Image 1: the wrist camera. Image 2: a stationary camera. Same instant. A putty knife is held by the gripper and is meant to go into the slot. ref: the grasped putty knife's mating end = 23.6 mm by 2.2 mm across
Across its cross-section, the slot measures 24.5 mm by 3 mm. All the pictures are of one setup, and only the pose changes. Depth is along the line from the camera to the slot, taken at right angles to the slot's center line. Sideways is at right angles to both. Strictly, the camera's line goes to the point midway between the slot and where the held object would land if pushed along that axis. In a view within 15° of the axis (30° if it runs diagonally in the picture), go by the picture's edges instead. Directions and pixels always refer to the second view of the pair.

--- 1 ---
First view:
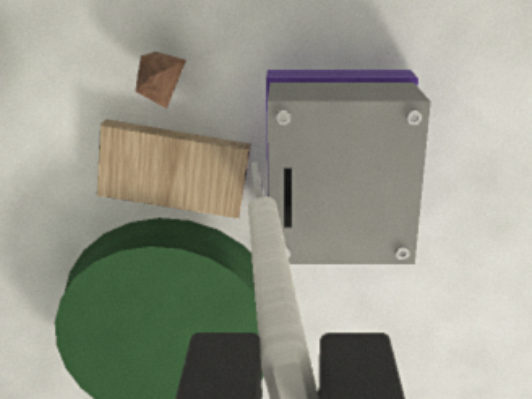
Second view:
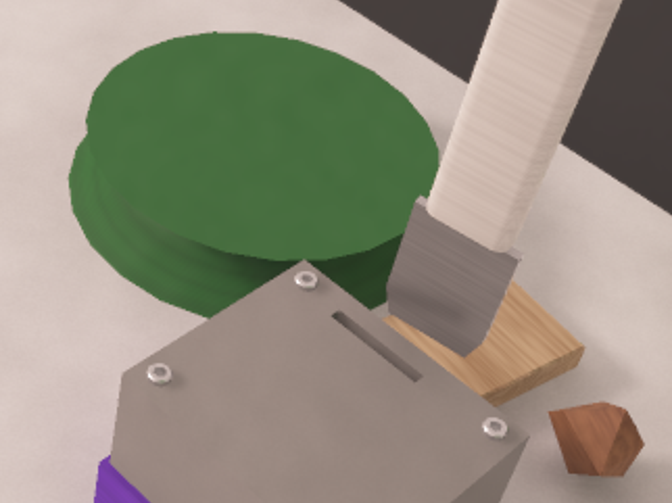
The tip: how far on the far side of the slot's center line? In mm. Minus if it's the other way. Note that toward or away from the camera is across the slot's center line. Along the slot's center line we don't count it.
6.4
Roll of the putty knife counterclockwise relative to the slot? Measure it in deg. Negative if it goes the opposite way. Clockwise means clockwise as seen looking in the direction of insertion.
11
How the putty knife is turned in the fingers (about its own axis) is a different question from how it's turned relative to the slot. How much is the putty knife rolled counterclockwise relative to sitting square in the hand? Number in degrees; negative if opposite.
12
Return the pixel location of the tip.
[427, 333]
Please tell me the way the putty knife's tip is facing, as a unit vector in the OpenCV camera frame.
[-0.09, 0.65, 0.75]

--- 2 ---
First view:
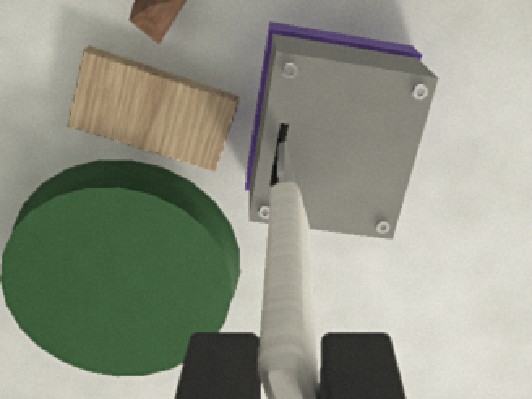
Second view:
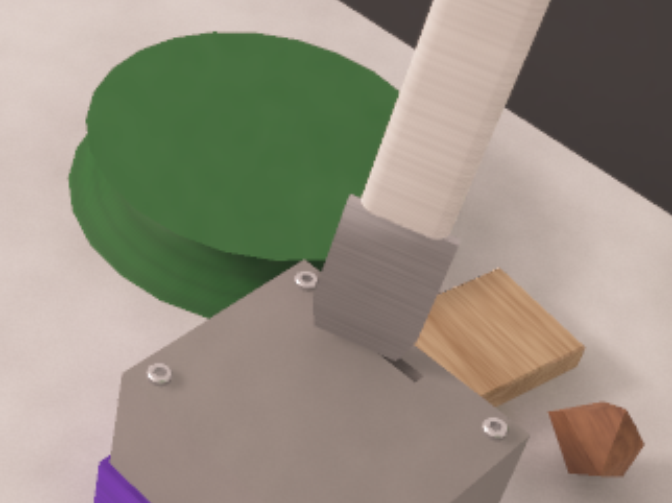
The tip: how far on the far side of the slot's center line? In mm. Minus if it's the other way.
-2.7
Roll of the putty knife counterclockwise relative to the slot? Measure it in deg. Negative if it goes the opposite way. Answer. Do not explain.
24
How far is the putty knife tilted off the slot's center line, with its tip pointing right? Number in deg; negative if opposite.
-3
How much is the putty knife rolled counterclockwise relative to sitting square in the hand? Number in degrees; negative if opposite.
14
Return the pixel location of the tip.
[355, 342]
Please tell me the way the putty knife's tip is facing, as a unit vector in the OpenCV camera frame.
[-0.18, 0.74, 0.65]

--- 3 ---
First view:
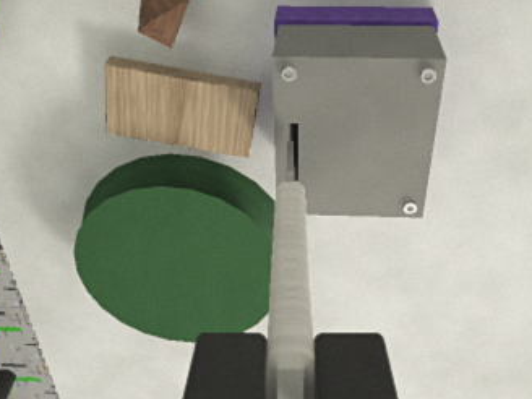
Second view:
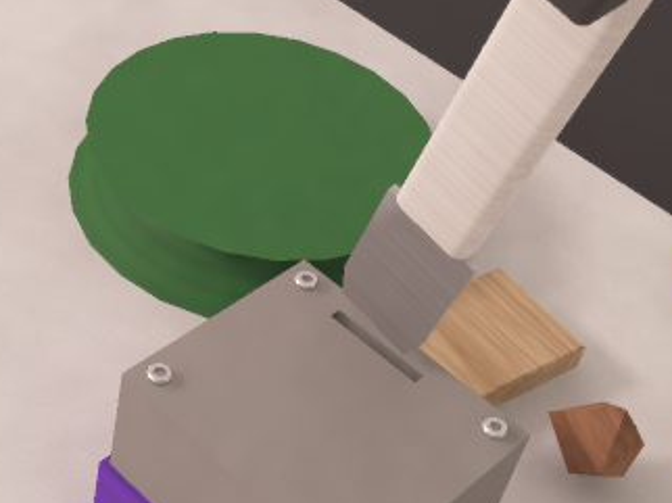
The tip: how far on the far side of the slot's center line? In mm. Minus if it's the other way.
2.3
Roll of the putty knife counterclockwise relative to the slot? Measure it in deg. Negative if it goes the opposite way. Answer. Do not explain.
0
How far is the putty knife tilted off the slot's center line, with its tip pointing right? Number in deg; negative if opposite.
-9
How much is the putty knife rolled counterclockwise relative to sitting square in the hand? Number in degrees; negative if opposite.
0
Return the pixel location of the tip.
[373, 321]
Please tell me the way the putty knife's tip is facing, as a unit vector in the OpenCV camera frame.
[-0.21, 0.58, 0.79]

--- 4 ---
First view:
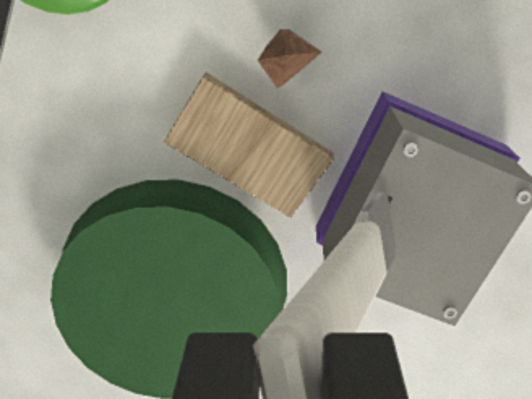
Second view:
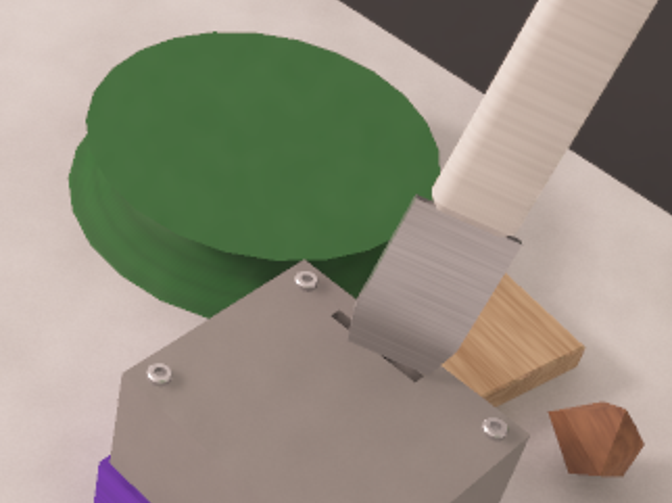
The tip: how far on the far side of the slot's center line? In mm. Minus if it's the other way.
-5.3
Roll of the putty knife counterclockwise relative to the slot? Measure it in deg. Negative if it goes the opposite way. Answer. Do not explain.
36
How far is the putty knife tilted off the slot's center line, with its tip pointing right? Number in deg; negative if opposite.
-11
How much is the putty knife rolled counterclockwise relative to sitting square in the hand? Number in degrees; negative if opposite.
11
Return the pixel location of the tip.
[388, 356]
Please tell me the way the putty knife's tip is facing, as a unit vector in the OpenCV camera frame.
[-0.38, 0.82, 0.43]

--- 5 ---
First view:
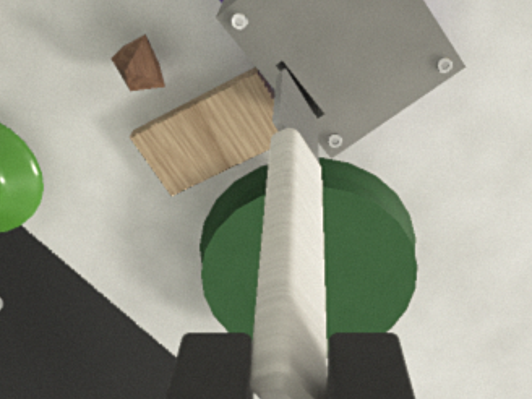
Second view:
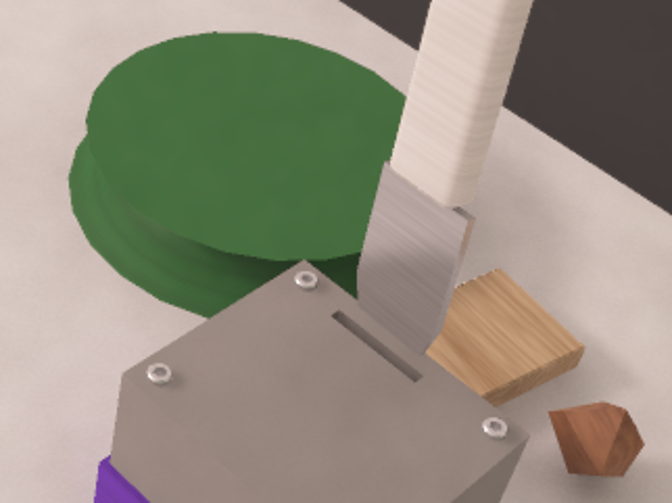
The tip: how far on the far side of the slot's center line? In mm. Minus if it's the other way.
-1.4
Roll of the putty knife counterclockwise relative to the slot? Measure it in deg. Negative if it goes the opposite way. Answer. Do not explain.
-8
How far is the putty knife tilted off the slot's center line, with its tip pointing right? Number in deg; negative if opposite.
2
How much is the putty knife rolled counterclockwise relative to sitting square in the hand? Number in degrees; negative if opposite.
30
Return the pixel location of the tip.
[389, 330]
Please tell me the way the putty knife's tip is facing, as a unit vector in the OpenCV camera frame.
[-0.13, 0.83, 0.54]

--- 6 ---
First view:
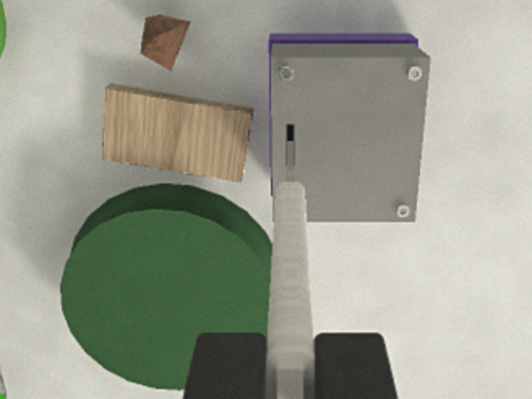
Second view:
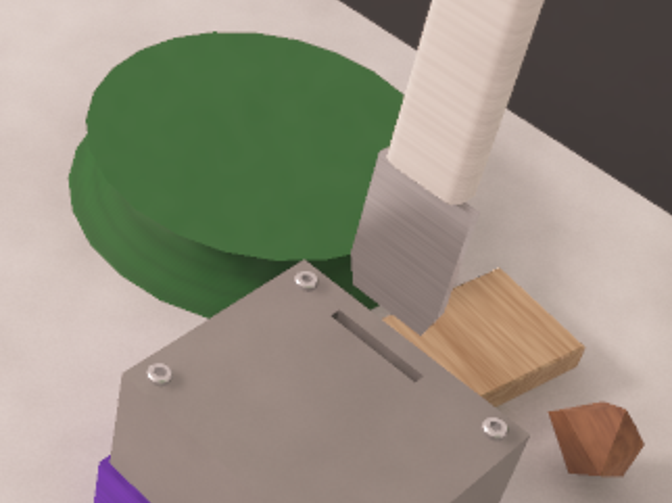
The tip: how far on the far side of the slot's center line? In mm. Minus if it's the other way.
0.0
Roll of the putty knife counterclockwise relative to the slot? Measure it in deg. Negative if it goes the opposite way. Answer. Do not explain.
0
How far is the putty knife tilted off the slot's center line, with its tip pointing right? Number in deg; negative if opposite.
0
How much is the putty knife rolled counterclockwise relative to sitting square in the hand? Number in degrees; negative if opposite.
0
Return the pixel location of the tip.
[388, 308]
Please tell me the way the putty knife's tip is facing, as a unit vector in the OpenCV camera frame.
[-0.11, 0.74, 0.67]
